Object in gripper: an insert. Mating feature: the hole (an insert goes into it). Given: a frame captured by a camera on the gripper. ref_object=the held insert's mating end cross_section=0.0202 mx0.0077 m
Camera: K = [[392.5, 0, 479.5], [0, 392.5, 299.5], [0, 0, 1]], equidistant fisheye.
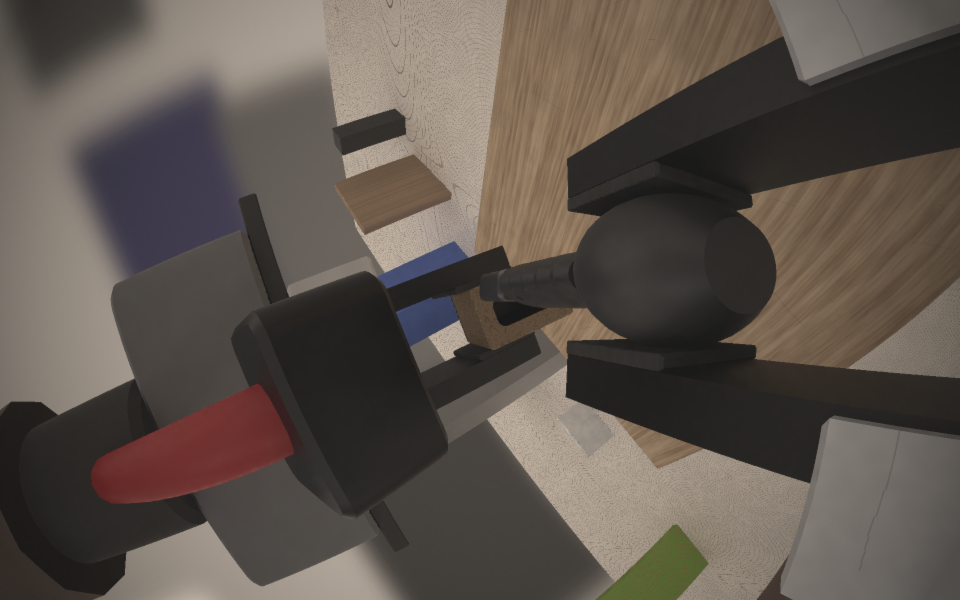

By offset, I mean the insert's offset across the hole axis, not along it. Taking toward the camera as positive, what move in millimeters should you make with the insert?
-9.7 mm
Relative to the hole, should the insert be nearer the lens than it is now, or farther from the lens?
Farther
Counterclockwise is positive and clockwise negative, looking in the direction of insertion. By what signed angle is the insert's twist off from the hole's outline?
-23°
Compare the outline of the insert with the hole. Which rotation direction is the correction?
Counterclockwise
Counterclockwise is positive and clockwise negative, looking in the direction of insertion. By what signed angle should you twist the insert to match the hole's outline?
+23°
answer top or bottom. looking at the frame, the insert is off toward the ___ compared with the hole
top
